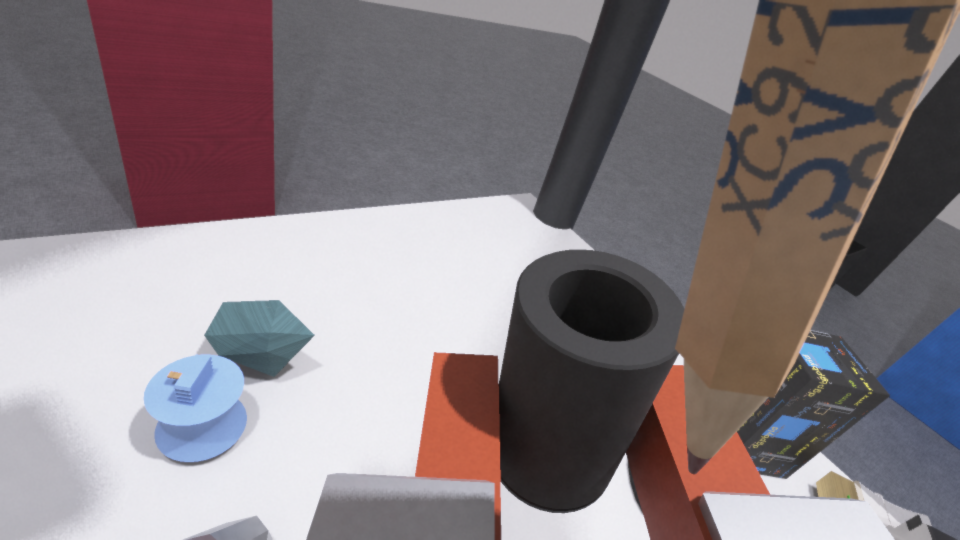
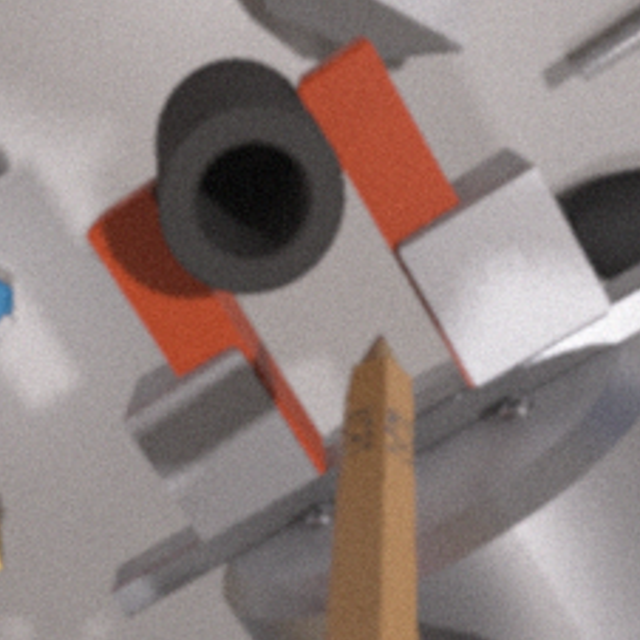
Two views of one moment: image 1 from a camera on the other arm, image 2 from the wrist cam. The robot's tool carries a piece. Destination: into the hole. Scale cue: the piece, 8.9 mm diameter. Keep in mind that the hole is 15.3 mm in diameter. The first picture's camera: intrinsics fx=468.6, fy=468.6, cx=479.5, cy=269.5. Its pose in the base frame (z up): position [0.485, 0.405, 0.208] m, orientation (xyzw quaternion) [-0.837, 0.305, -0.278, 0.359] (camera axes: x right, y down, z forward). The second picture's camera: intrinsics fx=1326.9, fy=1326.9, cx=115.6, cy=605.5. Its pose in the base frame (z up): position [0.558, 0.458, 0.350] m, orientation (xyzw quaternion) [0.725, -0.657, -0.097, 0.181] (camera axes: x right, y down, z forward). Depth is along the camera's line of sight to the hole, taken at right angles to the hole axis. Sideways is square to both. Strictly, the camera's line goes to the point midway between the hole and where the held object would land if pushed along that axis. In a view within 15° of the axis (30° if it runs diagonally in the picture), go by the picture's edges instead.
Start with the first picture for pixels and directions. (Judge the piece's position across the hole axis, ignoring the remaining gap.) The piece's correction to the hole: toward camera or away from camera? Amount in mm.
Away from camera, 19.4 mm.

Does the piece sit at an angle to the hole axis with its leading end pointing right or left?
Right
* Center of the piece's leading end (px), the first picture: (692, 470)
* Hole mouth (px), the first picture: (601, 299)
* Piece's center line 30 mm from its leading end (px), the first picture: (779, 221)
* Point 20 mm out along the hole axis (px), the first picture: (642, 177)
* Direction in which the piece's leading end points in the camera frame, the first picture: [0.08, 0.80, 0.59]
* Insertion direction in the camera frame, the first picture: [-0.09, 0.77, 0.63]
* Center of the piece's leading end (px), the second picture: (379, 337)
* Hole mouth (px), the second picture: (251, 203)
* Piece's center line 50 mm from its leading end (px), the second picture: (373, 509)
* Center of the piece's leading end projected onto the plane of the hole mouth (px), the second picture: (379, 336)
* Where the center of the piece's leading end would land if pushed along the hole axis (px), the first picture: (692, 471)
